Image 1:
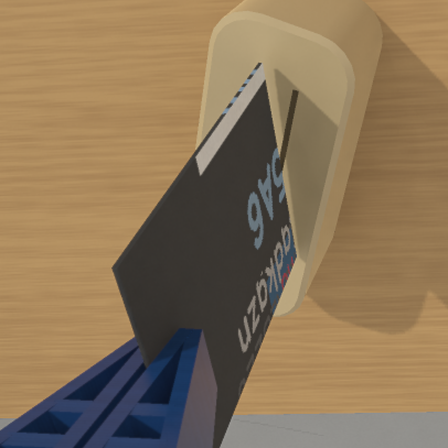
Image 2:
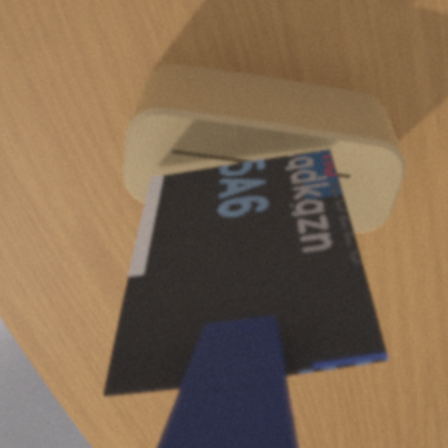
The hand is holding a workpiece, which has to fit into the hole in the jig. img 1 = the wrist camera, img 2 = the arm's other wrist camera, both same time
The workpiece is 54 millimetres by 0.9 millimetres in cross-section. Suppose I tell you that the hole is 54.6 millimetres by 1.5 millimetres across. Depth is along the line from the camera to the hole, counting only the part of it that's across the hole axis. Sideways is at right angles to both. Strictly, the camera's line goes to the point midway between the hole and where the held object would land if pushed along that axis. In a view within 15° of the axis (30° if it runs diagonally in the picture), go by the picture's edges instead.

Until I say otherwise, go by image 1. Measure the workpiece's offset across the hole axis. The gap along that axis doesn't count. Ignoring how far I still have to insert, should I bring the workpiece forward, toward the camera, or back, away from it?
I should bring it back.

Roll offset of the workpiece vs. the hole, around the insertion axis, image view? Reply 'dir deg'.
ccw 19

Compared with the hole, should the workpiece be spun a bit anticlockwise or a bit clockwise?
clockwise

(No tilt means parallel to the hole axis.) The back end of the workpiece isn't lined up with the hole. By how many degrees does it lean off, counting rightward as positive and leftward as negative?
+3°

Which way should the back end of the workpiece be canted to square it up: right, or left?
It should be canted left.
